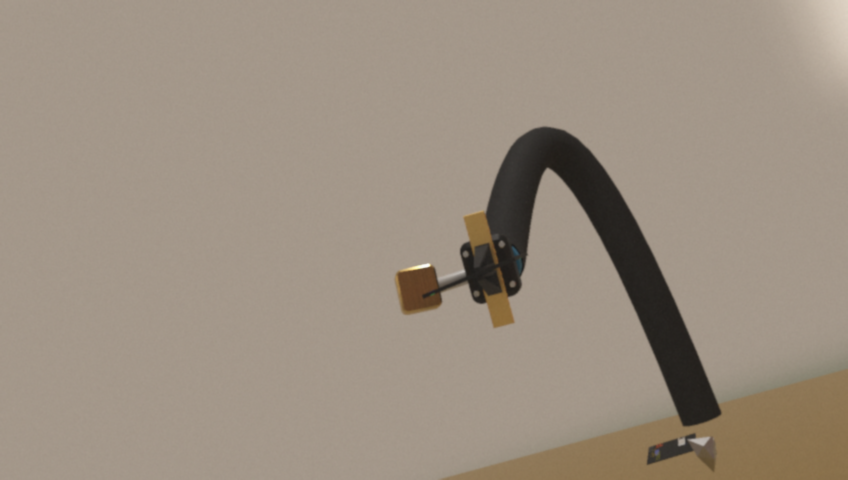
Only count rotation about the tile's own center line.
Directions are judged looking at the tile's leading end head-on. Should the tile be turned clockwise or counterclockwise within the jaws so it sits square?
clockwise
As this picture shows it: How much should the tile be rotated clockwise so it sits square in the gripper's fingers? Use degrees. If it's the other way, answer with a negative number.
+7
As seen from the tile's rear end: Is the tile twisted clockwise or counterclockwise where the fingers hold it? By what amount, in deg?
clockwise, 7°
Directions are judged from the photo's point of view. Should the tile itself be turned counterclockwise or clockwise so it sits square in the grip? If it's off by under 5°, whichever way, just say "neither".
clockwise
